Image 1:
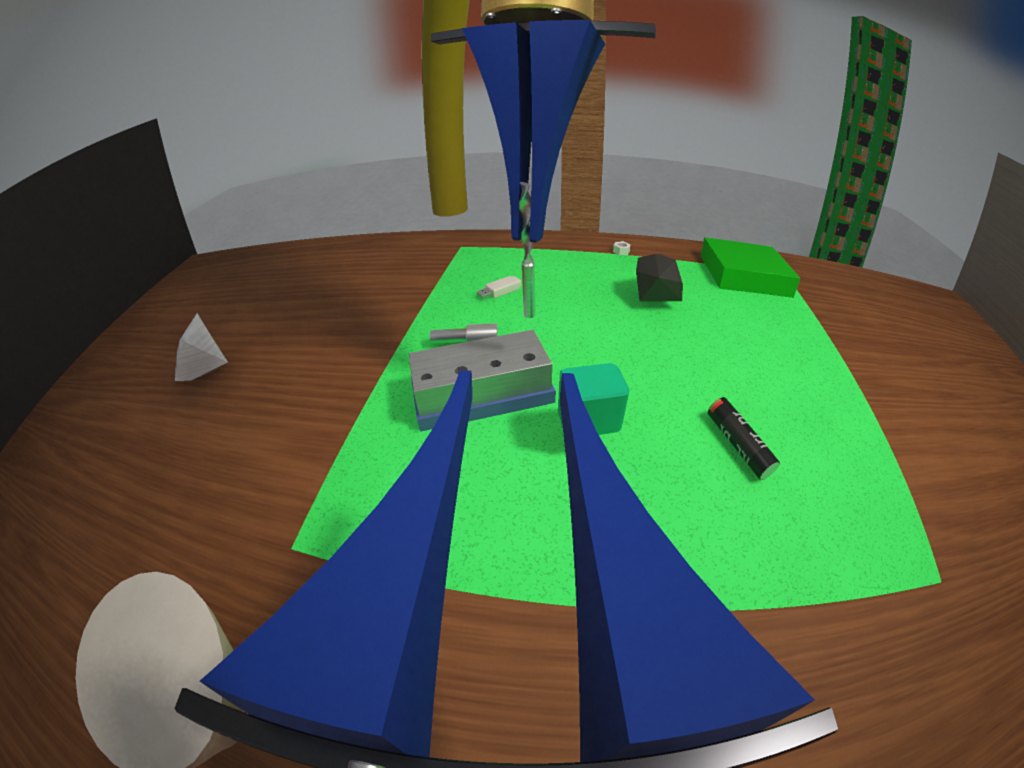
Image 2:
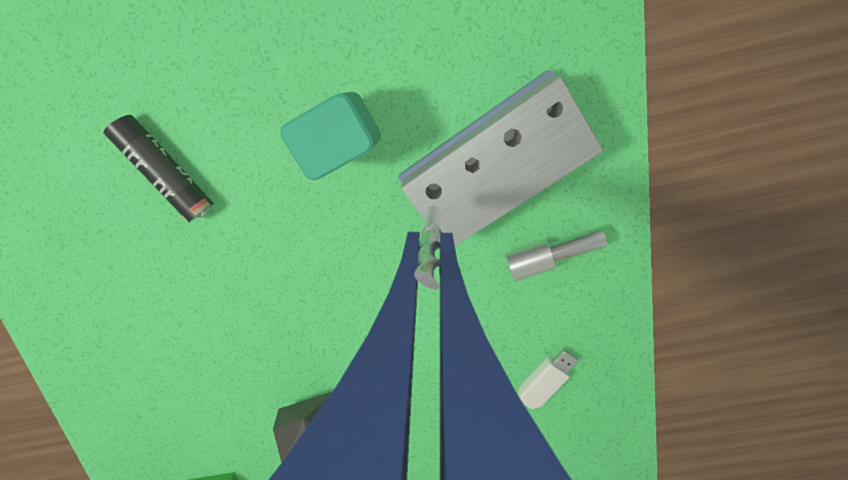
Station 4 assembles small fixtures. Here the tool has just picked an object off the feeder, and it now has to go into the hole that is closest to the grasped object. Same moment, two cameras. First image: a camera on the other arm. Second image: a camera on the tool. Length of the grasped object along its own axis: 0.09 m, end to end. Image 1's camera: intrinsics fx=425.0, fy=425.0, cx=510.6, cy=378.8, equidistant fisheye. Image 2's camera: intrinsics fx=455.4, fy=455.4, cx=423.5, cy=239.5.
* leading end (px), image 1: (529, 315)
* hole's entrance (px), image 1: (529, 357)
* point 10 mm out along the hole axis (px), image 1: (529, 345)
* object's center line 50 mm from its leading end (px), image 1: (527, 247)
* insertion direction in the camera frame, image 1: [0.04, 0.75, 0.66]
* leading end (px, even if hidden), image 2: (433, 214)
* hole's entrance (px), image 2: (433, 191)
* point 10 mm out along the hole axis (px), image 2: (433, 196)
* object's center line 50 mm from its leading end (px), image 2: (430, 242)
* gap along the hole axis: 32 mm
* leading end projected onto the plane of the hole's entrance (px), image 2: (434, 196)
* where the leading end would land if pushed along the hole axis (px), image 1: (530, 354)
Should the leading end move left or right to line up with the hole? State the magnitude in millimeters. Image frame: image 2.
0 mm
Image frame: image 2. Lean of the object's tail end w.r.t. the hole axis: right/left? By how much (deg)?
left, 0.7°
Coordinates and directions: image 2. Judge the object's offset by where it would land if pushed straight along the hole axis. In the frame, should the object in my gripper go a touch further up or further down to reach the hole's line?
up
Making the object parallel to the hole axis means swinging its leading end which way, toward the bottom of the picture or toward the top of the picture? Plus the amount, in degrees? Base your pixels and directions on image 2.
up, 4.9°
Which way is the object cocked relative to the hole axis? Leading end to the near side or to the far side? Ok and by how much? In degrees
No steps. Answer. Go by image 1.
far side, 4.9°
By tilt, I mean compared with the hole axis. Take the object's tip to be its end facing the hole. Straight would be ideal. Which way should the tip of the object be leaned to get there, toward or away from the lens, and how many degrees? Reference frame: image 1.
Toward the lens, 4.9°
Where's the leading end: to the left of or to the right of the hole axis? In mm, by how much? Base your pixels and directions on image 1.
right, 1 mm
